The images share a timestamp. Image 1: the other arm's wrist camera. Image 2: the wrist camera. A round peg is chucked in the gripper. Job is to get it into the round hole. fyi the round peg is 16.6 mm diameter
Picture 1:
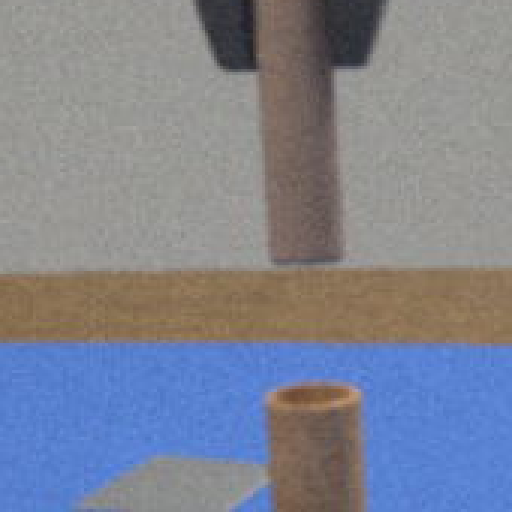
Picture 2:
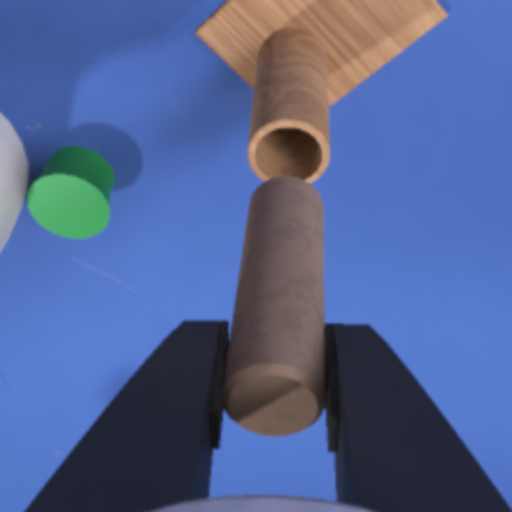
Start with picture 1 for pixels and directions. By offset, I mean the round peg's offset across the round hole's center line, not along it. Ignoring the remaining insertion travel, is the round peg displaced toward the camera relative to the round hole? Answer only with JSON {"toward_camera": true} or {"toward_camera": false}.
{"toward_camera": false}

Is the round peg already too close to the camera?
No

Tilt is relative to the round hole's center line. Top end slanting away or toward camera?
away

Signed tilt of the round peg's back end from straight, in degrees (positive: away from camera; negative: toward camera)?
+7°
